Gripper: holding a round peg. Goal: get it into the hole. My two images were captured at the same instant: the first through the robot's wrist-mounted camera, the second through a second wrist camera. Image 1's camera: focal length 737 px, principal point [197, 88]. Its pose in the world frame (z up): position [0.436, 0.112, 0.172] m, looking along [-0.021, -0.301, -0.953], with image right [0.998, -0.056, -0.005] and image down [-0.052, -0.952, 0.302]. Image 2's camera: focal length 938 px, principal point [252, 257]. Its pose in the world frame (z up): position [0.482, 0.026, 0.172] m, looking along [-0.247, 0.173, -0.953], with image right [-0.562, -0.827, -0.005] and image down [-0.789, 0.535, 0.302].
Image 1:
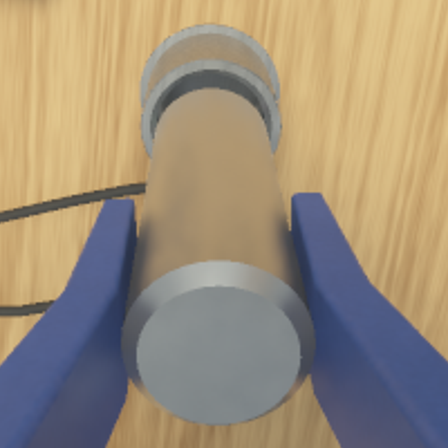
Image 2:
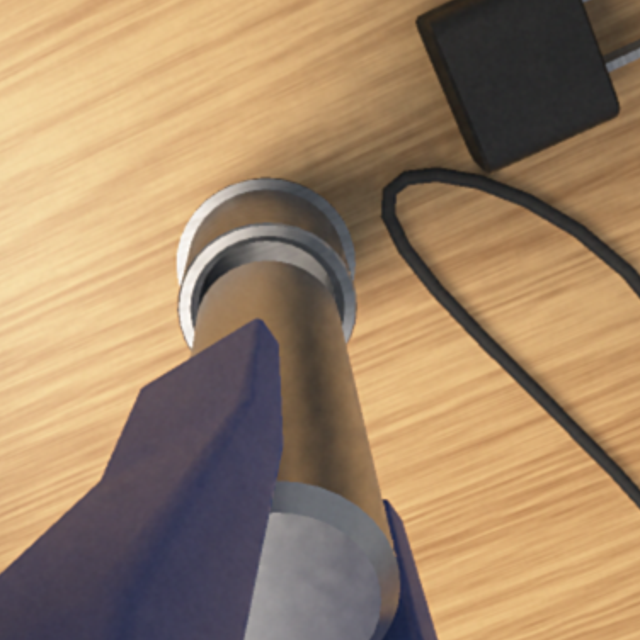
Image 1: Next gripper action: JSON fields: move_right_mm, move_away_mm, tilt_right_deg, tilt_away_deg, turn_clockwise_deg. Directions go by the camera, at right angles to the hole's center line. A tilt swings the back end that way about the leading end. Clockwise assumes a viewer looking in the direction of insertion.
{"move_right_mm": 0.1, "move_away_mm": 0.0, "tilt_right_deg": 0, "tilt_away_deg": 0, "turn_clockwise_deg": 0}
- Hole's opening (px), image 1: [211, 127]
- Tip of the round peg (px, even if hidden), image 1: [210, 138]
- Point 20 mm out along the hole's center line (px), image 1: [212, 165]
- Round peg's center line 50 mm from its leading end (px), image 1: [215, 269]
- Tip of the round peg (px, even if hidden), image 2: [268, 324]
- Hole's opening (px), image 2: [267, 309]
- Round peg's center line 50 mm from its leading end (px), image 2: [273, 491]
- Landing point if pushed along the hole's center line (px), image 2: [267, 310]
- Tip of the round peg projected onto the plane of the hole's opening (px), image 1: [210, 127]
